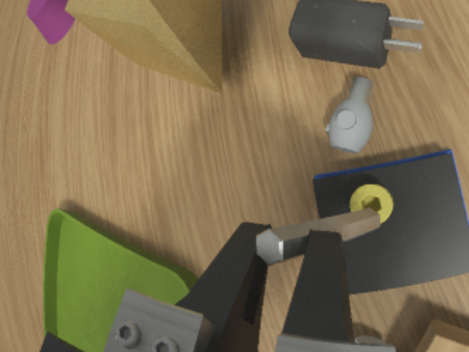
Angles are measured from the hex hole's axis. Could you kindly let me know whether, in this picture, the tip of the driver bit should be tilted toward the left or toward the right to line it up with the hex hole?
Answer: The tip should be tilted toward the left.

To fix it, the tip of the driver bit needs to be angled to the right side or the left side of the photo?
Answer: It needs to be angled to the left side.

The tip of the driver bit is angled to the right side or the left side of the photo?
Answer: It is angled to the right side.

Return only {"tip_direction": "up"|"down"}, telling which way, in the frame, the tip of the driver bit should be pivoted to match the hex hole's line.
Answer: {"tip_direction": "down"}

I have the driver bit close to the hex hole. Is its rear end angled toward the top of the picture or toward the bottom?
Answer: Bottom

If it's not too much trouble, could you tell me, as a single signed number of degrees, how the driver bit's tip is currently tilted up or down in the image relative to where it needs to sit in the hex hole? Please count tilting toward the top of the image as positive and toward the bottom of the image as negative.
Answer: +3.6°

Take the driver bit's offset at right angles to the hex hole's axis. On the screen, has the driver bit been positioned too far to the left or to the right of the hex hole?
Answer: It has been positioned too far to the right.

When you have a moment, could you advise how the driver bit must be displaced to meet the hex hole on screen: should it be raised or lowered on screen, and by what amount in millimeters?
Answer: Raised, 2.9 mm

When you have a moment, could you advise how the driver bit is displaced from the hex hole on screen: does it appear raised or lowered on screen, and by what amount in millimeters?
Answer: Lowered, 2.9 mm

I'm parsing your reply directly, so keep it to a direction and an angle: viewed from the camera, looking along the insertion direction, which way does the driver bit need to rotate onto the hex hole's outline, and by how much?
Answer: counterclockwise 12.0°

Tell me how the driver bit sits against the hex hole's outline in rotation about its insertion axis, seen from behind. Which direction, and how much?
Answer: Clockwise, 12.0 degrees

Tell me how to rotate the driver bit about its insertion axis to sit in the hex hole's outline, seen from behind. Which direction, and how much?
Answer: Counterclockwise, 12.0 degrees
